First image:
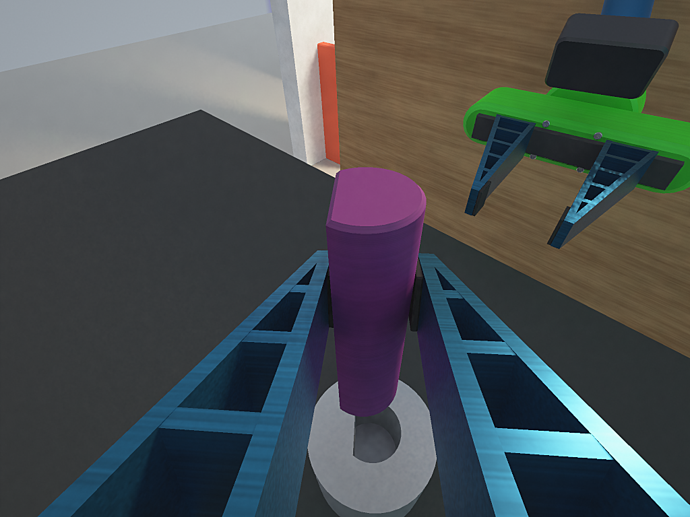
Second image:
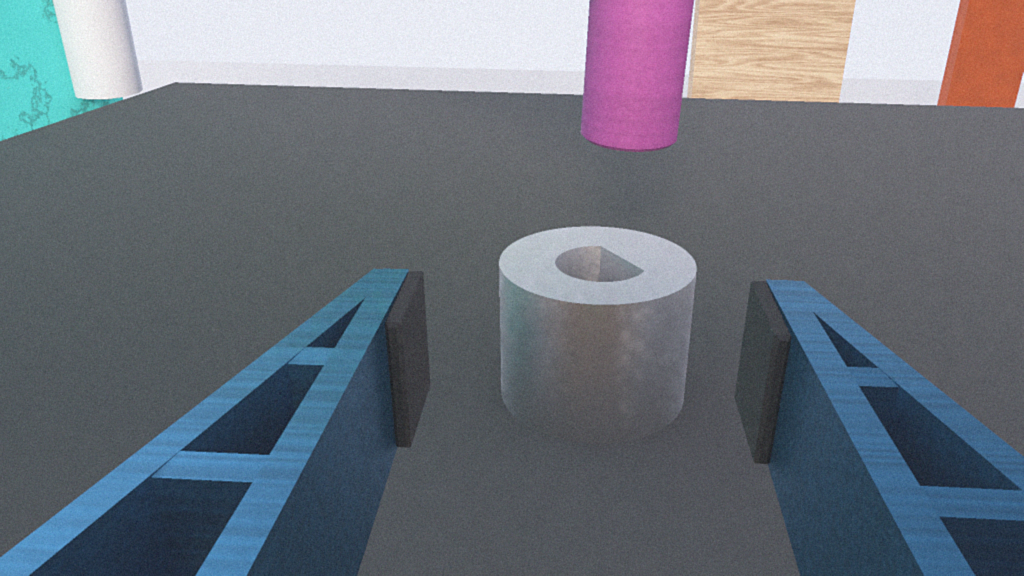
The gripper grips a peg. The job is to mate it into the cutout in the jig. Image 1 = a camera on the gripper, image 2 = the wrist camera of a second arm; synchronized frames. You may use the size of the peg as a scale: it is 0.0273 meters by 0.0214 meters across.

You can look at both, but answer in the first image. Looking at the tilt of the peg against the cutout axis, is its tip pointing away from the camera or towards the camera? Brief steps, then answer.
If it were straight, the peg would be seen about 24° from end-on
It's seen about 28° from end-on
Its tail end leans 28 - 24 = 4° away from the camera, so its tip points towards the camera
So: Towards

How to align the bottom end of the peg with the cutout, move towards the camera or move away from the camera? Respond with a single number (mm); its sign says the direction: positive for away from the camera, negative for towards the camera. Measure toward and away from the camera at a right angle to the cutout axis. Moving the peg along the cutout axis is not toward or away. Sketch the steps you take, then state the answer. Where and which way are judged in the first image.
The first image: tip at (362, 382), cutout at (371, 429)
The second image: tip at (628, 137), cutout at (600, 263)
Let g be the gap along the axis, d the offset away from the first image's camera, and s the offset to the right in the first image
s ≈ -4.7 mm
In the first image it looks 16.0 mm out along the axis: 0.31 g + 0.95 d + 0.04 s = 16.0
In the second image it looks 35.6 mm out along the axis: 0.92 g - 0.32 d - 0.23 s = 35.6
Solving: g = 39.0 mm, d = 4.3 mm
So: -4.3
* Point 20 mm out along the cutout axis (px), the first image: (372, 413)
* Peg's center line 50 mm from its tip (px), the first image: (363, 298)
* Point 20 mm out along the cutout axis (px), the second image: (603, 200)
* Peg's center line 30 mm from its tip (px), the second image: (639, 26)
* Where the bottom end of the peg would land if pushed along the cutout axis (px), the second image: (621, 265)
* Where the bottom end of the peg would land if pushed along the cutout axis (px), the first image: (361, 418)
